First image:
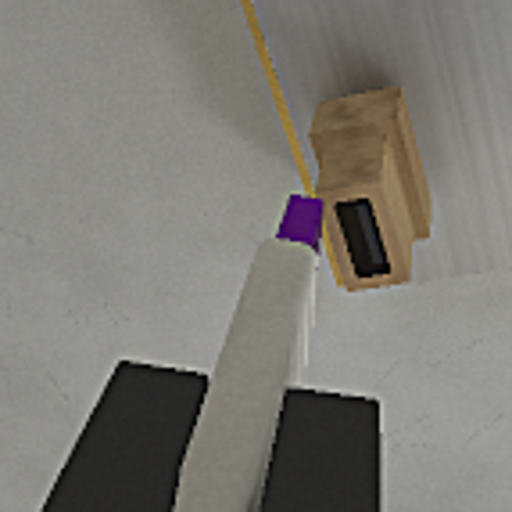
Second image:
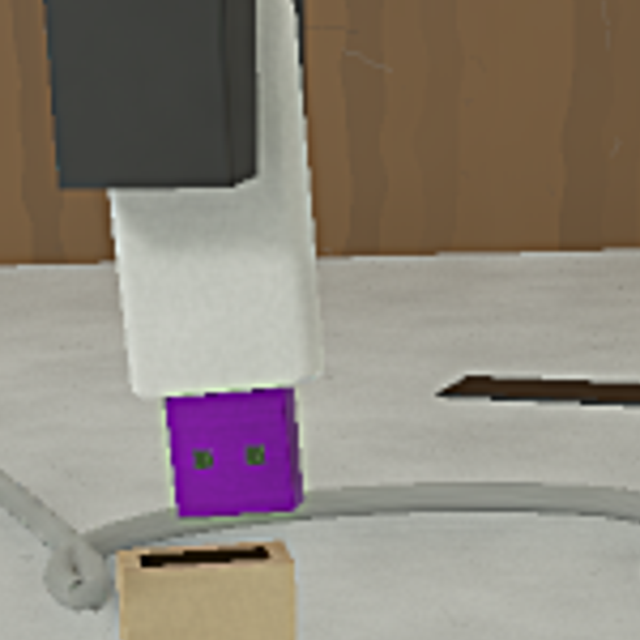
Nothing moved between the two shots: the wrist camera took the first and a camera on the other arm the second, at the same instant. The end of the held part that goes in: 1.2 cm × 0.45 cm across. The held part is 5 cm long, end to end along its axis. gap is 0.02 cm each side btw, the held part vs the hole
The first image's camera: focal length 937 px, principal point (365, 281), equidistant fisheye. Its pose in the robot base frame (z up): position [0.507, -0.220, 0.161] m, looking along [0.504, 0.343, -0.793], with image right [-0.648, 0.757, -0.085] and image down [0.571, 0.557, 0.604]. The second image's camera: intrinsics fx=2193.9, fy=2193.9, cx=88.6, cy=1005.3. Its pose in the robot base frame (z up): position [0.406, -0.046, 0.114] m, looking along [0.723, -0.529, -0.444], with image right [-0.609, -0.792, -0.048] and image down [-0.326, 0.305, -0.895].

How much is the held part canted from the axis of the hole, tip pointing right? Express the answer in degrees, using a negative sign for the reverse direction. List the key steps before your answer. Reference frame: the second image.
Tip at (241, 511)
20 mm back along its center line: (220, 301)
If it were straight, that would be at (237, 301)
The difference has a component of 17.2 px left
At about 10.55 px/mm, that's 17.2 / 10.55 = 1.6 mm
Its tail end leans asin(1.6 / 20) = 5° that way, so its tip points right
Answer: 5
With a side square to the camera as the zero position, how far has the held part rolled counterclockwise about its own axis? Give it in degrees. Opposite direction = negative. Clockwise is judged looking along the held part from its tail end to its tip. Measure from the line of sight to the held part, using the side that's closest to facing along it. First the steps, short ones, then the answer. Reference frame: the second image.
Across its tip, its midline runs from (183, 515) to (300, 507)
Square to the camera, that would run from (180, 518) to (301, 504)
So it's rolled about 16° clockwise
Answer: -16
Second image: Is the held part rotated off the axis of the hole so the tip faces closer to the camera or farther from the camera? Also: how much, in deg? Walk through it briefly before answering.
If it were straight, the held part would be seen about 76° from end-on
It's seen about 80° from end-on
Its tail end leans 80 - 76 = 4° farther from the camera, so its tip points closer to the camera
Answer: Closer, 4 deg
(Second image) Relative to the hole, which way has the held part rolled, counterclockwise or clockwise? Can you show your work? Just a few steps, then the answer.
Across its tip, its midline runs from (183, 515) to (300, 507)
Matched to the hole, that would run from (180, 519) to (301, 503)
So it's rolled about 21° clockwise
Answer: Clockwise
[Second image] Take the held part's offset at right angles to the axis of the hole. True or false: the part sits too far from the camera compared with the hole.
True
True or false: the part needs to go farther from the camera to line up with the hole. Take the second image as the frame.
False
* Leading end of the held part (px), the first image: (304, 231)
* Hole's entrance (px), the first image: (363, 239)
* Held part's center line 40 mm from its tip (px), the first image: (230, 484)
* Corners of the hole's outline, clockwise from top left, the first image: (332, 203), (369, 196), (392, 273), (357, 279)
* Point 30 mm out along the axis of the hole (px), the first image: (339, 397)
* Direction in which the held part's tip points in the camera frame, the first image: [0.15, -0.67, 0.73]
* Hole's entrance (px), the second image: (204, 556)
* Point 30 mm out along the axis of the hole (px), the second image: (196, 230)
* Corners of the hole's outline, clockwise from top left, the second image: (138, 554), (265, 546), (272, 559), (141, 567)
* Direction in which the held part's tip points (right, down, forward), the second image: [0.13, 0.92, 0.37]
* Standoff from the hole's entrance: 2.6 mm
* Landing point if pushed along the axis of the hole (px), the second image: (241, 537)
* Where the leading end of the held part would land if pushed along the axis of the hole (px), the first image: (307, 220)
